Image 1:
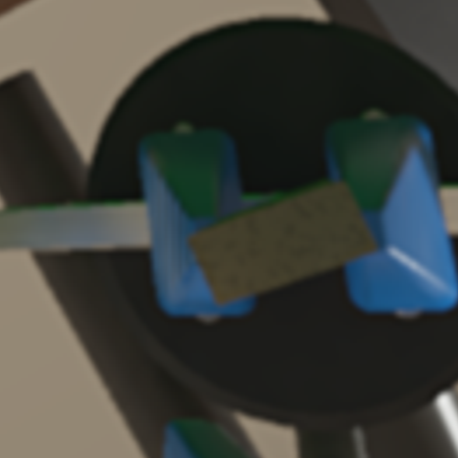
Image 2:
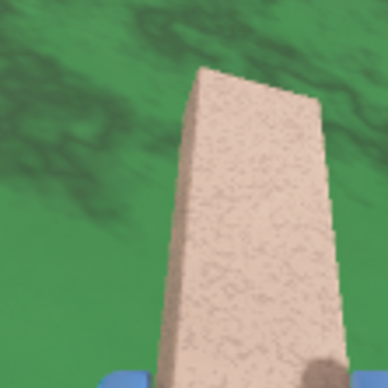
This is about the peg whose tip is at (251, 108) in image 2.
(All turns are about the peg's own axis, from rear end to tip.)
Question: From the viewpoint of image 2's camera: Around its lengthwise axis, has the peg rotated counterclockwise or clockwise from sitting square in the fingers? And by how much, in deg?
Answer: 17 deg clockwise
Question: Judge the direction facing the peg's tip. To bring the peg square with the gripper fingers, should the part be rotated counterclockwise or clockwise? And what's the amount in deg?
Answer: 17 deg clockwise
